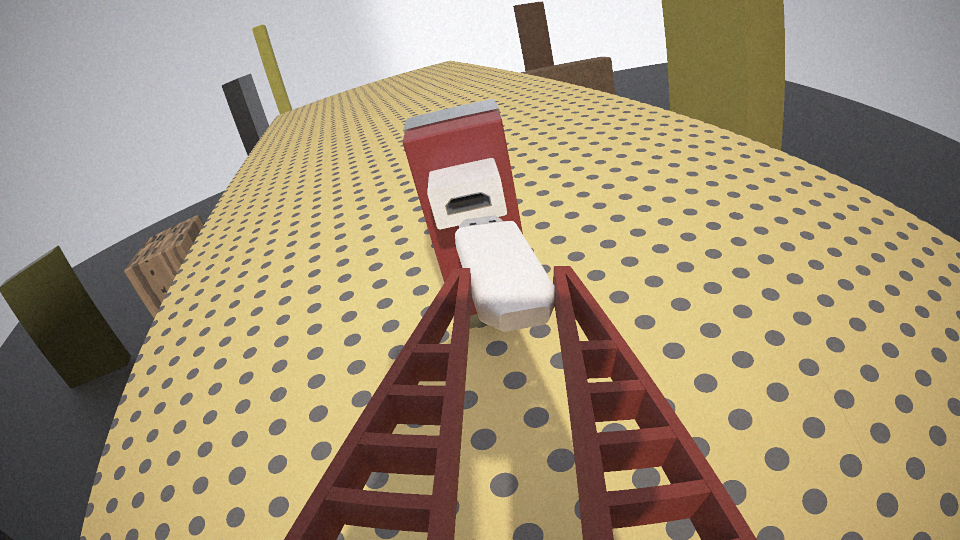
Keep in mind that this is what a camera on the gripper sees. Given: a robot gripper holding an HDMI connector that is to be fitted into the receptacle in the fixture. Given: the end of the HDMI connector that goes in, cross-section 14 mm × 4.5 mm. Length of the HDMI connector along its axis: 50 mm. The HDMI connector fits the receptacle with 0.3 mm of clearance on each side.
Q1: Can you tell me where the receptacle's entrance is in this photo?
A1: x=467, y=202
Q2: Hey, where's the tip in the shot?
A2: x=480, y=223
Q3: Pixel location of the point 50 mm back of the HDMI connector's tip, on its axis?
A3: x=524, y=318
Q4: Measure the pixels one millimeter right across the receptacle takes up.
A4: 3.0
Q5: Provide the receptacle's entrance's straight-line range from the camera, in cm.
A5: 14.7 cm
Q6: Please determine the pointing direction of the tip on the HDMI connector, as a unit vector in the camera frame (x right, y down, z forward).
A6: [-0.20, -0.52, 0.83]
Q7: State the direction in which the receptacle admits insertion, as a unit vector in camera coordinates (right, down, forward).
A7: [-0.07, -0.55, 0.83]
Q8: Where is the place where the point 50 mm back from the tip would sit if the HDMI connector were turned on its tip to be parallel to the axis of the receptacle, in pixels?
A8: x=497, y=325
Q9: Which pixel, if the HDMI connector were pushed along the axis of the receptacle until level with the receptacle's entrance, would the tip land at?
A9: x=478, y=210
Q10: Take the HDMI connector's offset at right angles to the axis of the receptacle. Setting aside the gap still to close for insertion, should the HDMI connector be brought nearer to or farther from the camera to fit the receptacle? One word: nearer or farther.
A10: nearer
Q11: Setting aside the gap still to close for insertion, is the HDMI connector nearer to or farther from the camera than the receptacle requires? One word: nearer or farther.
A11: farther
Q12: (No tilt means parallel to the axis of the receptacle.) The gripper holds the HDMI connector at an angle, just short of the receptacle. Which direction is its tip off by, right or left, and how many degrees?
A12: Left, 7 degrees
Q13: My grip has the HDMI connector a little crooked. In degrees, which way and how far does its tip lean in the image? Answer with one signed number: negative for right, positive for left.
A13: 7°
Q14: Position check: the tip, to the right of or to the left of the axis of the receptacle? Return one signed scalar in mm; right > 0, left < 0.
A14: +3
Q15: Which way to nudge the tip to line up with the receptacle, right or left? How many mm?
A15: Left, 3 mm
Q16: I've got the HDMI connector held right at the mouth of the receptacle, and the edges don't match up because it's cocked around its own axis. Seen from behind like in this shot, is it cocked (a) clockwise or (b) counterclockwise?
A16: a
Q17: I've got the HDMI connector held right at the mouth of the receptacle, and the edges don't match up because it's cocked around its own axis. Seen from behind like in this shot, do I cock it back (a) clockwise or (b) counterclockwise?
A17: b
